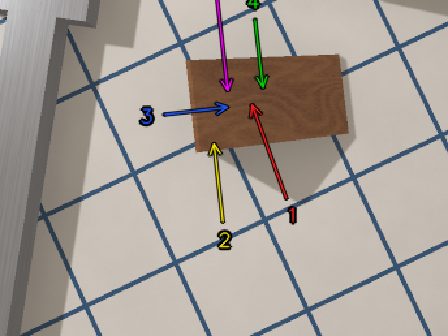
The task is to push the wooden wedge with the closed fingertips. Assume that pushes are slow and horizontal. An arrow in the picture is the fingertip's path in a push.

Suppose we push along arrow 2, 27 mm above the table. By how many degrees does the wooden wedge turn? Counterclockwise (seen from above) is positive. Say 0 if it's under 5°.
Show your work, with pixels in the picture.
The push goes from (222, 222) to (214, 143).
In the picture, it goes mostly up.
The center of mass is at (251, 103).
The push's line passes left of the center of mass.
Pushing up, left of the center of mass, turns it clockwise.
Answer: -13
